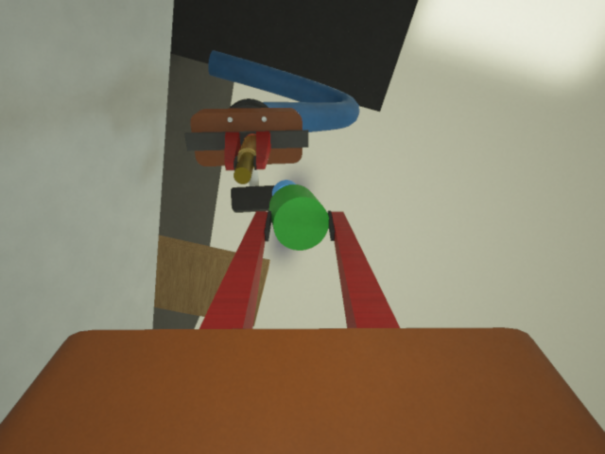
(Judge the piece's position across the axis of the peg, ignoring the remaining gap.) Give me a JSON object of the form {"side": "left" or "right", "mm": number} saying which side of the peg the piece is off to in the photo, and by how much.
{"side": "right", "mm": 32.1}
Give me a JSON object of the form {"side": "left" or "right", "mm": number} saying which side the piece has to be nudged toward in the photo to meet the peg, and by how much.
{"side": "left", "mm": 32.1}
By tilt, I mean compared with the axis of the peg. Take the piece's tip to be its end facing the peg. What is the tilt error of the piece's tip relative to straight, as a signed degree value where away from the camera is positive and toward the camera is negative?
+8°
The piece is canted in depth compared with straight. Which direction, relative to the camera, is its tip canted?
Away from the camera
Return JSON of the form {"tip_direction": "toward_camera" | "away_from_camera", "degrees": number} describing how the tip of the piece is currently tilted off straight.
{"tip_direction": "away_from_camera", "degrees": 8}
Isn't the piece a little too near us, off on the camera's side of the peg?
No
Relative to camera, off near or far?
Far
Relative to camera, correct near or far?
Near
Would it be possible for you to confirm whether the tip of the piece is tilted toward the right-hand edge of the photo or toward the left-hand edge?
It is tilted toward the left-hand edge.
